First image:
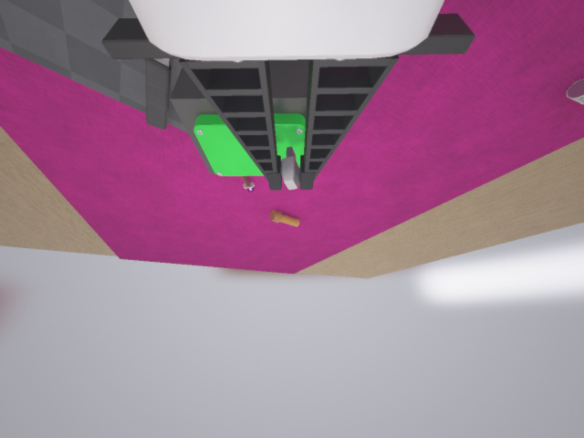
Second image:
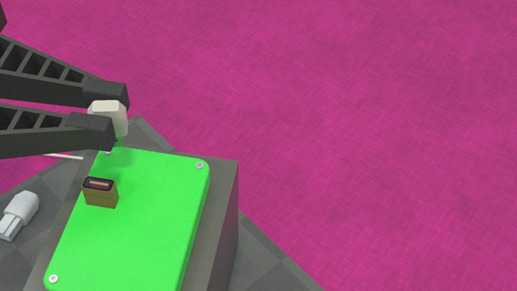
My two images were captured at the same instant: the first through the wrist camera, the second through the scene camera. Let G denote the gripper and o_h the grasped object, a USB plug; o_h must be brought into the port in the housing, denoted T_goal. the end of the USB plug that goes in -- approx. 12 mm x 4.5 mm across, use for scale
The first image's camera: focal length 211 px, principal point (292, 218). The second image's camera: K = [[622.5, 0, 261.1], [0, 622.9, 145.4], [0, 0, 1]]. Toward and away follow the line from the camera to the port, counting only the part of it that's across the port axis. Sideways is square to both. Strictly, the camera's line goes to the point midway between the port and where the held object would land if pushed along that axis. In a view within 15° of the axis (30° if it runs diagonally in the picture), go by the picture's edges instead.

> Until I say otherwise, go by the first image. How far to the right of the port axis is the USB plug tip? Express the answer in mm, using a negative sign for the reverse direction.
+24.5
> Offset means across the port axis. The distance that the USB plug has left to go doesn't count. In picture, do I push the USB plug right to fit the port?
No
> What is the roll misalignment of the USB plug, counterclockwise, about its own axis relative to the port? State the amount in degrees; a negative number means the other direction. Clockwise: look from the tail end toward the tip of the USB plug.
+17
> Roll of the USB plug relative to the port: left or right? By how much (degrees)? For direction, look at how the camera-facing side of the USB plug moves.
17° left
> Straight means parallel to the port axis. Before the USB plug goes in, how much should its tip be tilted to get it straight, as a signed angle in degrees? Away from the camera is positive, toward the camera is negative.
+4°
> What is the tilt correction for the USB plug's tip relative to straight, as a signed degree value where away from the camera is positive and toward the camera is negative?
+4°
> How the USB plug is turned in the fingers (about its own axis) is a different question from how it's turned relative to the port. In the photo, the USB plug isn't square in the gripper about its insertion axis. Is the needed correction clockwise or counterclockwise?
Clockwise
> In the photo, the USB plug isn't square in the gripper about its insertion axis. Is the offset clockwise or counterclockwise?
Counterclockwise
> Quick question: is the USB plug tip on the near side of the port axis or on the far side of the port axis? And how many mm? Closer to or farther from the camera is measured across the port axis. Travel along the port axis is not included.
3.5 mm to the near side
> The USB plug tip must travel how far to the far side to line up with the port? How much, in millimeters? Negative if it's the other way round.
+3.5
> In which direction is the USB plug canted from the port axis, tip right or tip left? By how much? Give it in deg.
1° right
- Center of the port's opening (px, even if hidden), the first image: (260, 152)
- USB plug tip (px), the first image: (291, 151)
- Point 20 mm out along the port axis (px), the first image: (258, 172)
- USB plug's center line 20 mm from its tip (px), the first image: (291, 173)
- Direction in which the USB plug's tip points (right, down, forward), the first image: [0.01, -0.92, 0.38]
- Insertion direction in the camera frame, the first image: [-0.02, -0.89, 0.45]
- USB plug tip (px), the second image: (111, 143)
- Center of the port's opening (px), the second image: (98, 183)
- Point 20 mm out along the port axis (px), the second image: (90, 158)
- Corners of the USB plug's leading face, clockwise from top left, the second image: (99, 140), (123, 140), (123, 147), (99, 147)
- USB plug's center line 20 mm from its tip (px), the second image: (107, 119)
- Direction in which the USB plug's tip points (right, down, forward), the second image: [-0.10, 0.60, 0.79]
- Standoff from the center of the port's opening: 1.3 mm
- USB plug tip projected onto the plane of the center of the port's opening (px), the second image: (111, 145)
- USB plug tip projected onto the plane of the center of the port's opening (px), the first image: (291, 150)
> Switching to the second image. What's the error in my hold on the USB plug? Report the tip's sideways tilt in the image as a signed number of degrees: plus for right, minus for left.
-3°
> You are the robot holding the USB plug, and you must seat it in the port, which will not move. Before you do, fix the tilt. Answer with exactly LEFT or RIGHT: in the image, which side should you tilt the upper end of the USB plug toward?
LEFT
